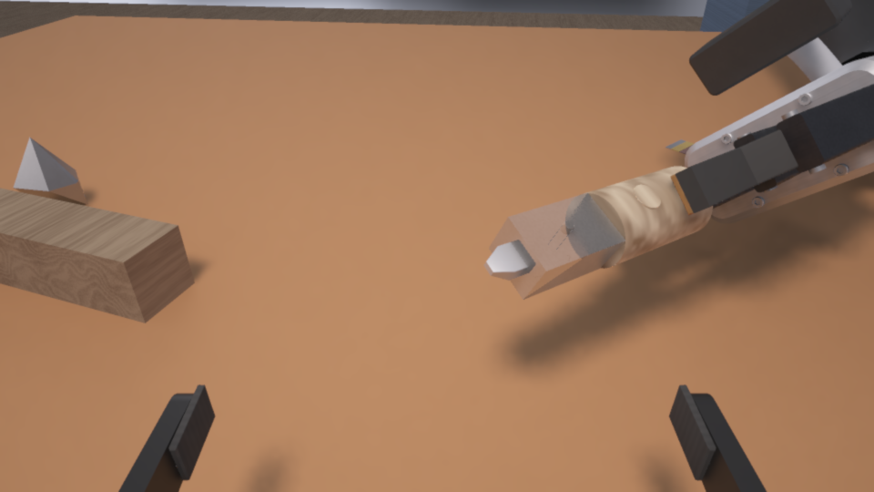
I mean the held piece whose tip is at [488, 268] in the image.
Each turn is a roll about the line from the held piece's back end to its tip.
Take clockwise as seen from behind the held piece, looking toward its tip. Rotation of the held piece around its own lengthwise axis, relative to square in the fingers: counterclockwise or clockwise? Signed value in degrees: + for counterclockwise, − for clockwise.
-19.3
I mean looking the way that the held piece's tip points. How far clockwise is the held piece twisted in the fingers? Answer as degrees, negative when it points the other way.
19.3
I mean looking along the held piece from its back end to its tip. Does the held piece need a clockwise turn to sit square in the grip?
no
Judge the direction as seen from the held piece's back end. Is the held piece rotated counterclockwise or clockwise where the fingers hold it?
clockwise
